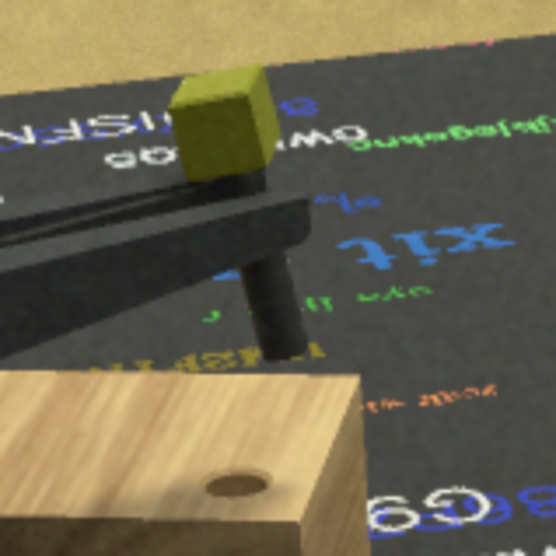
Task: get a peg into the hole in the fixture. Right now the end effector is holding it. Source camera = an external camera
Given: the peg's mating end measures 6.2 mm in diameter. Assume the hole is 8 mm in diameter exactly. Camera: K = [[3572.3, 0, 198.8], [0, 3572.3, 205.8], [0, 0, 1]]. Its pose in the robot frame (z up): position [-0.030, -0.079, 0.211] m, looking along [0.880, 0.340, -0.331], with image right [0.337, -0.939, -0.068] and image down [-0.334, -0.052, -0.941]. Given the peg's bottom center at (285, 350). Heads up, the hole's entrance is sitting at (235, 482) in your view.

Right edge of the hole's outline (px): (267, 479)
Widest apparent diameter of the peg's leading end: 50 px
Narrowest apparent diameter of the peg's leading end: 18 px
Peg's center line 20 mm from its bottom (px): (246, 203)
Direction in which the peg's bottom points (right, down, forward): [0.25, 0.91, 0.33]
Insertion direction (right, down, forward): [0.07, 0.94, 0.33]
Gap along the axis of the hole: 17.6 mm
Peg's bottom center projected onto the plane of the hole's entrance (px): (293, 480)
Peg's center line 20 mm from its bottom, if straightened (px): (275, 198)
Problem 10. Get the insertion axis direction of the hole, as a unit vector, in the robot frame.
[0.00, 0.00, -1.00]
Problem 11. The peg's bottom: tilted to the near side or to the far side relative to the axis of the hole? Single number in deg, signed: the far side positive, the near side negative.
0
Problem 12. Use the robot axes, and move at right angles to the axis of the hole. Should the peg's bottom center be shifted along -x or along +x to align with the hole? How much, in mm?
1.7 mm -x
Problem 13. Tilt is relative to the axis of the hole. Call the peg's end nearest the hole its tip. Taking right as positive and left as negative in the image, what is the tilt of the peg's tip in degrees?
10°
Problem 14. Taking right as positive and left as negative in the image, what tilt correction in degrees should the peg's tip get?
-10°
